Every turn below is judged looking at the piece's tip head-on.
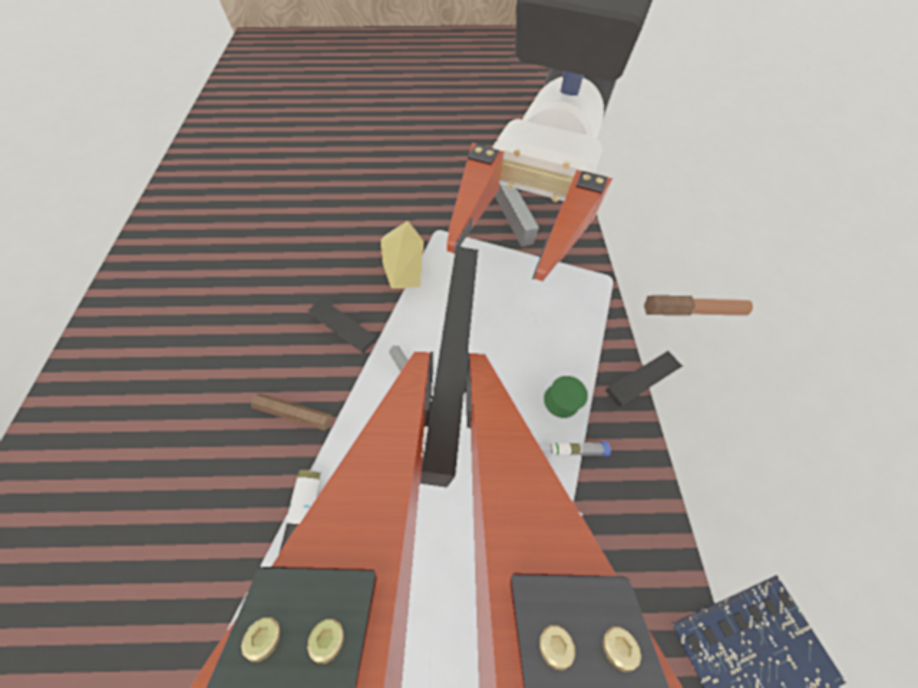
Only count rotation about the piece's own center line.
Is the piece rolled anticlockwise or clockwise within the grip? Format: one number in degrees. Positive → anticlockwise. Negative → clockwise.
5.6
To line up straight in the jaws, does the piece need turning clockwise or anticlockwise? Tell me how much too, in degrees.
Clockwise, 5.6°
